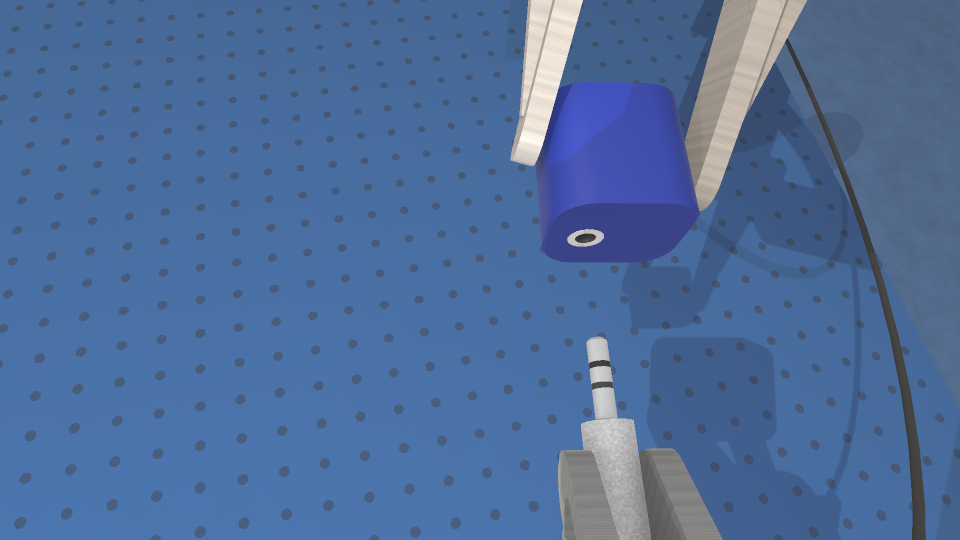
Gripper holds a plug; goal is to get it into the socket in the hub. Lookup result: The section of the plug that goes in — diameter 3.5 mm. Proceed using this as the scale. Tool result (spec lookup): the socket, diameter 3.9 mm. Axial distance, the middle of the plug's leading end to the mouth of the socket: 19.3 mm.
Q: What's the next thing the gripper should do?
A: It's lined up and straight, so guide it straight in.
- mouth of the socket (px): (585, 238)
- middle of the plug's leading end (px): (596, 338)
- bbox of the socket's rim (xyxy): [574, 233, 596, 242]
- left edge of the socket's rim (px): (574, 239)
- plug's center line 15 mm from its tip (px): (607, 429)
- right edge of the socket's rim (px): (596, 236)
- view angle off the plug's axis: 74°
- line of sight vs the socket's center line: 63°
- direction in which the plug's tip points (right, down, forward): [-0.04, -0.91, 0.41]
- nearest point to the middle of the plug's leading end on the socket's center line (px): (596, 338)
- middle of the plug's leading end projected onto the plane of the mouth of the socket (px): (585, 238)
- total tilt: 1°
